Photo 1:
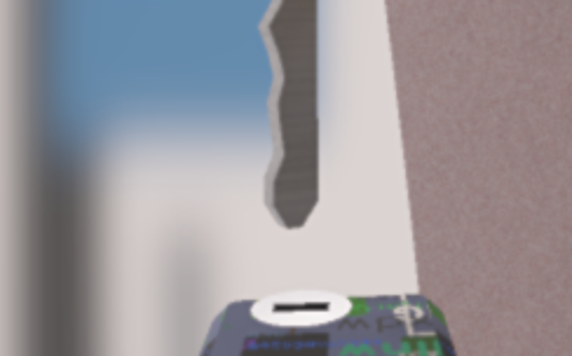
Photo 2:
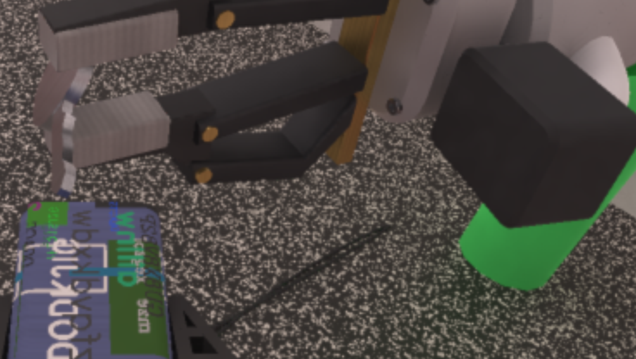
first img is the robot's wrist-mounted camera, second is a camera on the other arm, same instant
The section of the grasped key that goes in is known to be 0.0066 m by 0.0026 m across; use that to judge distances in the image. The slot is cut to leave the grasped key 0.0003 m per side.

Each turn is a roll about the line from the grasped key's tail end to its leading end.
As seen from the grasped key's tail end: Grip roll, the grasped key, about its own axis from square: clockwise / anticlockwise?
Anticlockwise
